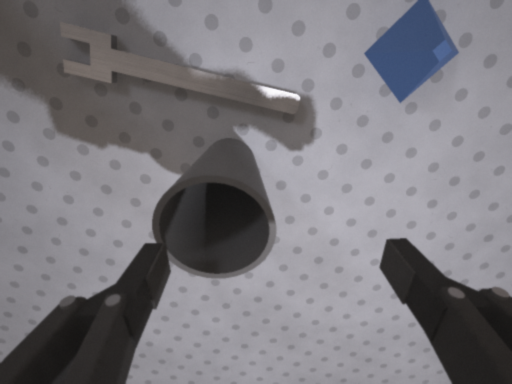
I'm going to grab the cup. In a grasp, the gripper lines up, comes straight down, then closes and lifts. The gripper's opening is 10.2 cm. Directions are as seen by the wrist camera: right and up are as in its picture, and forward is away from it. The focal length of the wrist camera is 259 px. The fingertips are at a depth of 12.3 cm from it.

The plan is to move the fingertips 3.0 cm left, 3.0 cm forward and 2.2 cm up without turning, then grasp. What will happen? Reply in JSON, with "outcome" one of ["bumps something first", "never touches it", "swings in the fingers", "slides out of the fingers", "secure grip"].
{"outcome": "secure grip"}

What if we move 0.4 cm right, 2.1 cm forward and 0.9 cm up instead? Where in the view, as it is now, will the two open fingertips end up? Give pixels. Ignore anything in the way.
(188, 232) and (370, 229)

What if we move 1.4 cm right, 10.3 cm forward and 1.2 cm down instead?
(224, 241) and (341, 239)
